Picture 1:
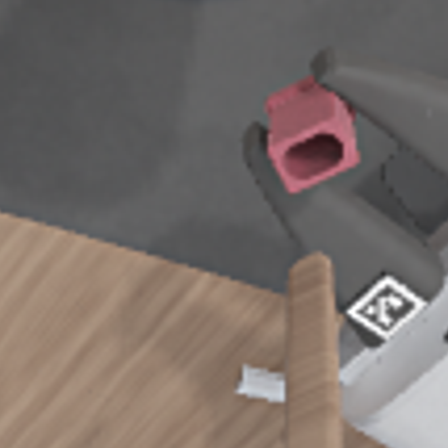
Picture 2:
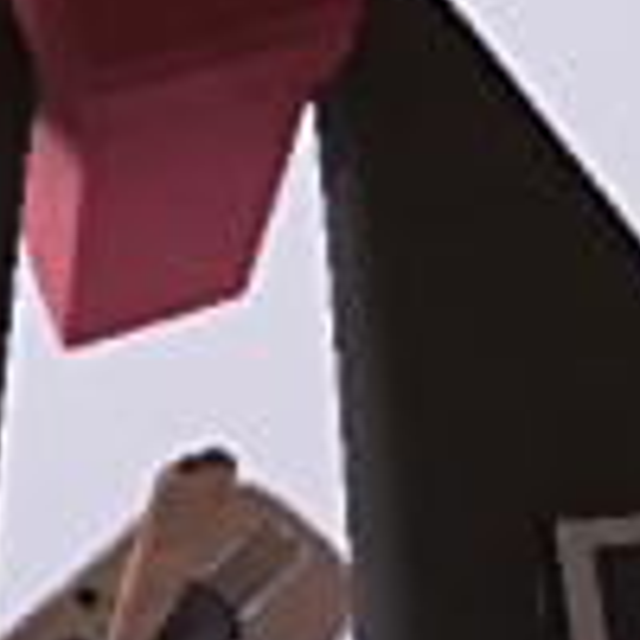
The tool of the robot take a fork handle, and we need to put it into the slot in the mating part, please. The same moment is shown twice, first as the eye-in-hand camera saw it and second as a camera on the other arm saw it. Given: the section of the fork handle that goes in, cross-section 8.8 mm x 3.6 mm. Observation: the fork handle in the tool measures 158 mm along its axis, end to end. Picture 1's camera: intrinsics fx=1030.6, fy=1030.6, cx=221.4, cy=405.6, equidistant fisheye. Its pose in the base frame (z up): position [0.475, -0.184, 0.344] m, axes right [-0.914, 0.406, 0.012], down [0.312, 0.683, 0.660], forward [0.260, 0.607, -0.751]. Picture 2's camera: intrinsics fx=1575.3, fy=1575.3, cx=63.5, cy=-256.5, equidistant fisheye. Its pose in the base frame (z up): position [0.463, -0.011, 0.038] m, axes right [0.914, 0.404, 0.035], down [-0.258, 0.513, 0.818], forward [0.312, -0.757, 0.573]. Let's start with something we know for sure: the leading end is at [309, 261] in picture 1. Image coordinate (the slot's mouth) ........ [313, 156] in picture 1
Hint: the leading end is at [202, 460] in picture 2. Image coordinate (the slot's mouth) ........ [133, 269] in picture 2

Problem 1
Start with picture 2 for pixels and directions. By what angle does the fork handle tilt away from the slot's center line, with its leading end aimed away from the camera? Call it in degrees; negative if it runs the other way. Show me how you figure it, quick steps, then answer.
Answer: Leading end at [202, 460]
50 mm back along its center line: [154, 581]
If it were straight, that would be at [154, 581]
The difference has a component of 0.0 px further from the camera
At about 7.28 px/mm, that's 0.0 / 7.28 = 0.0 mm
Its back end leans asin(0.0 / 50) = 0° that way
Answer: 0

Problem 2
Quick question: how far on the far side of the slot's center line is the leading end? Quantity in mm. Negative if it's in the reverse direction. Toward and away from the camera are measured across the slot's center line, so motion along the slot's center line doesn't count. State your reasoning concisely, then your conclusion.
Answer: Picture 2: leading end at [202, 460], slot at [133, 269]
Picture 1: leading end at [309, 261], slot at [313, 156]
Let g be the gap along the axis, d the offset away from picture 2's camera, and s the offset to the right in picture 2
s ≈ 10.9 mm
In picture 2 it looks 18.2 mm out along the axis: 0.44 g - 0.89 d + 0.08 s = 18.2
In picture 1 it looks -1.6 mm across the axis (right is positive): -0.86 d - 0.52 s = -1.6
Solving: g = 29.8 mm, d = -4.7 mm
Answer: -4.7
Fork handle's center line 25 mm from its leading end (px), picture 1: [310, 319]
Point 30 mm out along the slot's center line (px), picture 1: [315, 203]
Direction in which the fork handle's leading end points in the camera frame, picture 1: [0.07, -0.51, 0.86]
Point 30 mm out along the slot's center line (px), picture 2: [109, 393]
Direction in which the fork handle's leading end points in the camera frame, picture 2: [0.04, -0.70, -0.71]
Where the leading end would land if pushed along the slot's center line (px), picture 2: [244, 348]
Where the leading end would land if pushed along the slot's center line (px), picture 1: [308, 208]

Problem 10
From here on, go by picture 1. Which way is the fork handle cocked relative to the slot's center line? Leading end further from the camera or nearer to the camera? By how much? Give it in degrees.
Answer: 0°
